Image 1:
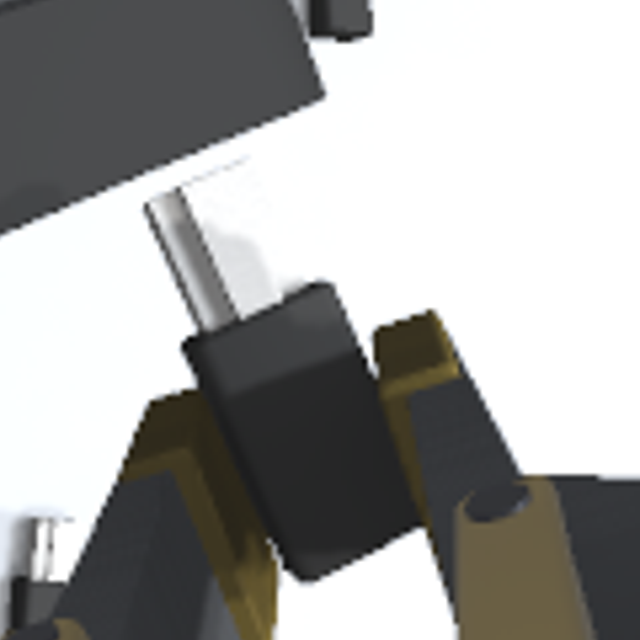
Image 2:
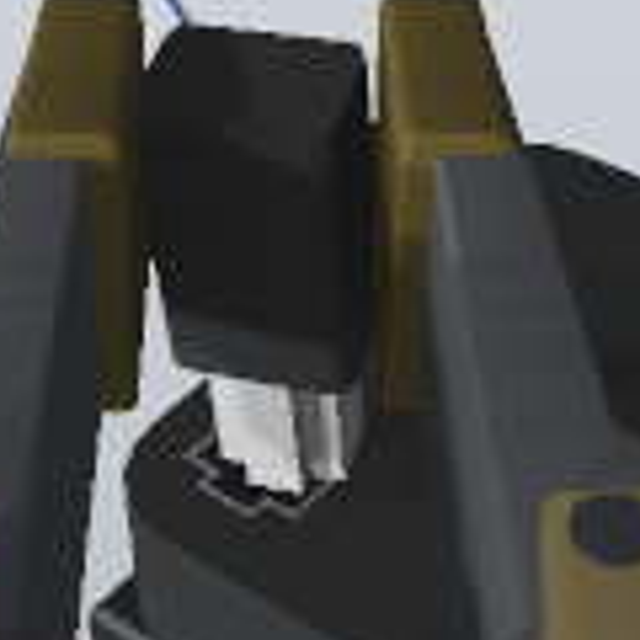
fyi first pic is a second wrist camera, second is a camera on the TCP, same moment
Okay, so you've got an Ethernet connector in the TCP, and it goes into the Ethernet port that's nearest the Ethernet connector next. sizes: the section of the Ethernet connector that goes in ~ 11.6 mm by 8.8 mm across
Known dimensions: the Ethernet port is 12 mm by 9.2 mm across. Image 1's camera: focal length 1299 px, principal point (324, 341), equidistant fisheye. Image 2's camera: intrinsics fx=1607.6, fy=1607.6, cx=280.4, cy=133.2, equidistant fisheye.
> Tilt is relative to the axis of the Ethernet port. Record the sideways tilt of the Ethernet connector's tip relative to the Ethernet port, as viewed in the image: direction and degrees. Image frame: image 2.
Right, 4°
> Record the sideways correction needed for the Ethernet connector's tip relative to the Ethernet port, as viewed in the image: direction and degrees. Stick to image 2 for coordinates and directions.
Left, 4°
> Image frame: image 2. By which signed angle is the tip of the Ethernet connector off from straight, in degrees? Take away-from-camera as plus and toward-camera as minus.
+5°
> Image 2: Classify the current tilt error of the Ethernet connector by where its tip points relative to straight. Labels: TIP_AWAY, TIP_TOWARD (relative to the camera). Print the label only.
TIP_AWAY
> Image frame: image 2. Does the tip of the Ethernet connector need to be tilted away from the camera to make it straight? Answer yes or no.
no
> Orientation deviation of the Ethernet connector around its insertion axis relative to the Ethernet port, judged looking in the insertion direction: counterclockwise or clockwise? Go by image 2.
counterclockwise
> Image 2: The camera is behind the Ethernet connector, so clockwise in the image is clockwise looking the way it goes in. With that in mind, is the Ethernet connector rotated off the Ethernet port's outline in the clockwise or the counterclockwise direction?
It's rotated off in the counterclockwise direction.
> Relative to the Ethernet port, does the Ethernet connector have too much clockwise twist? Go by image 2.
No.
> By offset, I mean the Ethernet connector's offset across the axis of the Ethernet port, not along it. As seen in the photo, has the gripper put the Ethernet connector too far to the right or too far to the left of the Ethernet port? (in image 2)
It has put it too far to the right.
